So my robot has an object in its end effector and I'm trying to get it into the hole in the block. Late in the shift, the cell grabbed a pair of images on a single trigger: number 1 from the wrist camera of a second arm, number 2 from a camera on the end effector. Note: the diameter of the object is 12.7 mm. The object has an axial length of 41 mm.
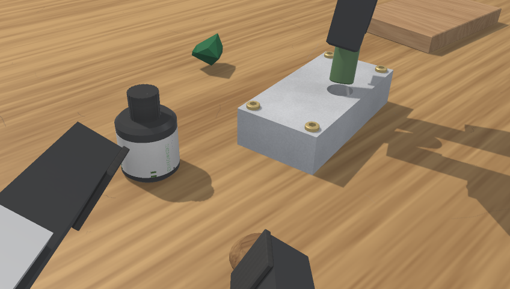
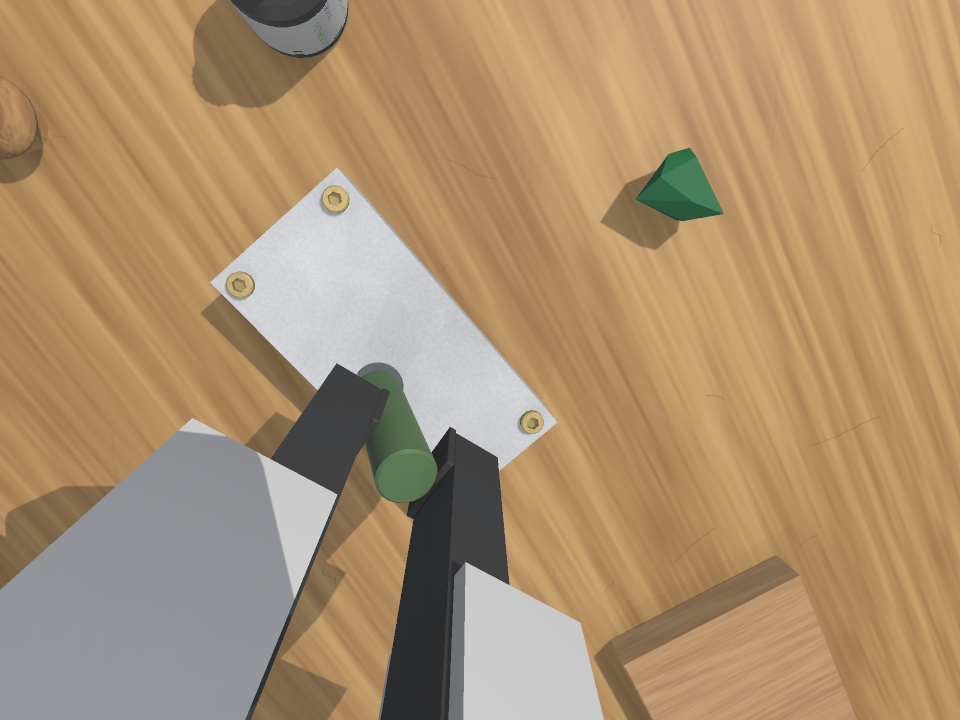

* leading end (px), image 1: (341, 81)
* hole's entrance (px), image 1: (340, 90)
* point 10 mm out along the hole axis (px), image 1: (342, 72)
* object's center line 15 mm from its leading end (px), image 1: (346, 53)
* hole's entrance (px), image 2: (378, 386)
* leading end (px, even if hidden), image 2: (377, 391)
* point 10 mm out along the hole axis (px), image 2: (375, 396)
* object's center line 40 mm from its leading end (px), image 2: (406, 474)
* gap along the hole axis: 5 mm
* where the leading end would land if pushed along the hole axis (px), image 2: (378, 386)
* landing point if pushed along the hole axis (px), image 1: (340, 89)
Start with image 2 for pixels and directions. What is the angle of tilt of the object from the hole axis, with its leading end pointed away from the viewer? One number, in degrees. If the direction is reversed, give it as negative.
-5
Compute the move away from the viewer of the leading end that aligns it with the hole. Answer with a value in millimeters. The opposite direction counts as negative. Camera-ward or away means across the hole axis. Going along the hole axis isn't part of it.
0
